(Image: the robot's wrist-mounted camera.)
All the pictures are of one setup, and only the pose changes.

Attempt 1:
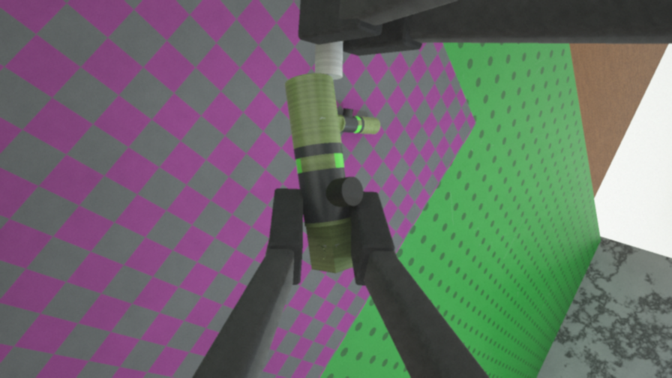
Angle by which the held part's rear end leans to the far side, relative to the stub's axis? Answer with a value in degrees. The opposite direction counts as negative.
-5
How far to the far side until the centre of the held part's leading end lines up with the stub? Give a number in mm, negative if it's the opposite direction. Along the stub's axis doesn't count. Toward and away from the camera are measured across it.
0.0

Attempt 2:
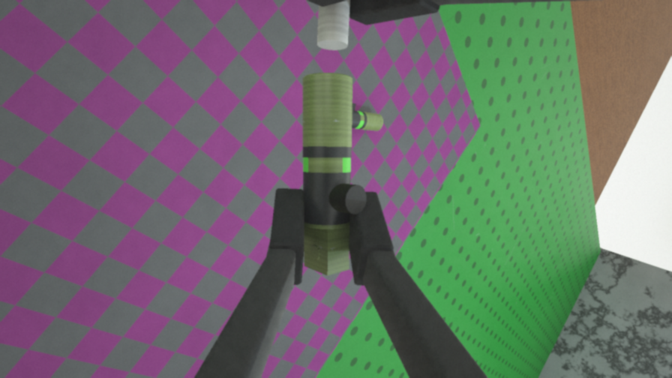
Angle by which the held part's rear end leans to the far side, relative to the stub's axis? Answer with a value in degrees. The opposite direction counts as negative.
1
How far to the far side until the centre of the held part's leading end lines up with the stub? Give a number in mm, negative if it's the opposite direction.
-6.6

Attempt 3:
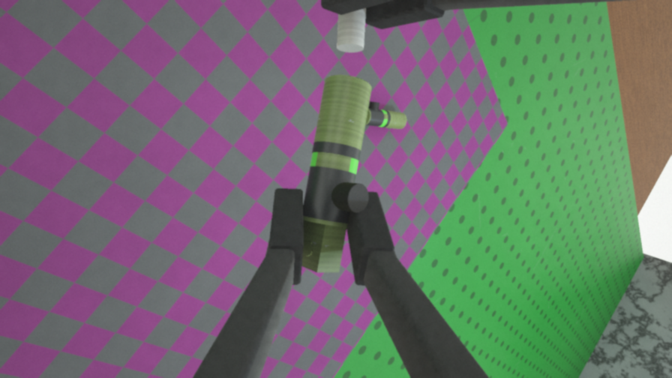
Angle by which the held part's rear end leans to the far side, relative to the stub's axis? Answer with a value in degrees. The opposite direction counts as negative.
-8
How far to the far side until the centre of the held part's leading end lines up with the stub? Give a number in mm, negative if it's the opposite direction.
0.0

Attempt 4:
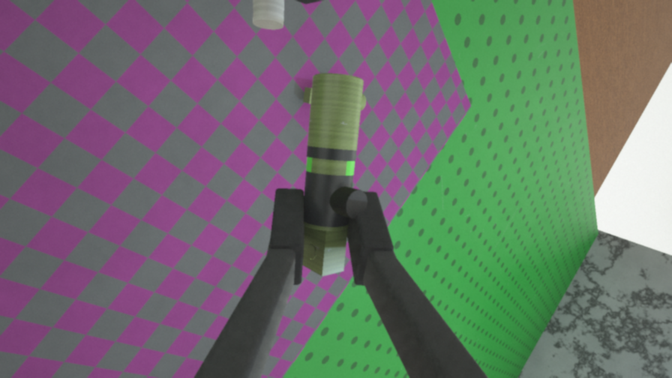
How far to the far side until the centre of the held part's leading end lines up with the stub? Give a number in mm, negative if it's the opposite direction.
-1.0

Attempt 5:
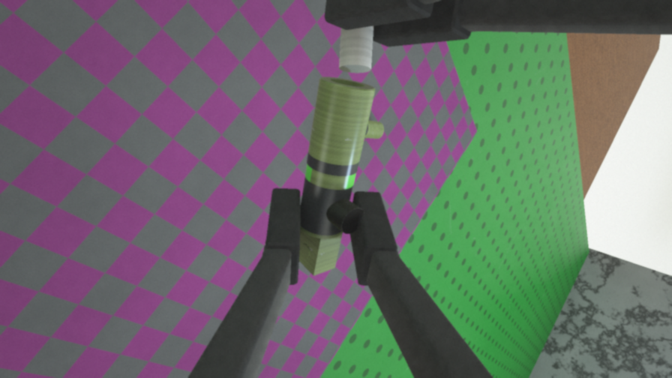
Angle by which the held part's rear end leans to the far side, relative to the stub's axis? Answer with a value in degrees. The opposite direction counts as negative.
19
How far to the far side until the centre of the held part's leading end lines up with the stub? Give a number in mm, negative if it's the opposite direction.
0.9

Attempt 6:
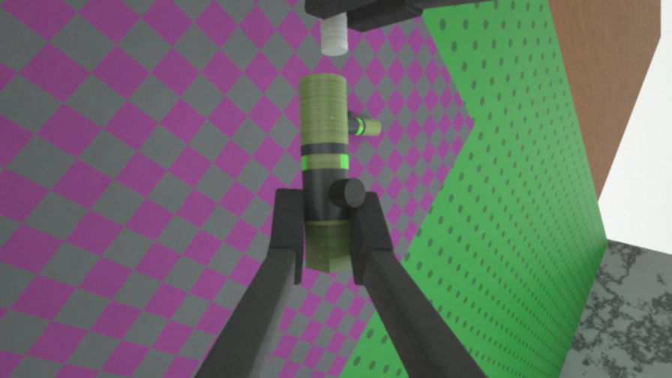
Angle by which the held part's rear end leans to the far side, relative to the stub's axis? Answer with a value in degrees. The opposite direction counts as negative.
-3
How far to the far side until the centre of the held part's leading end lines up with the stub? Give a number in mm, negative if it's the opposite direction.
3.5
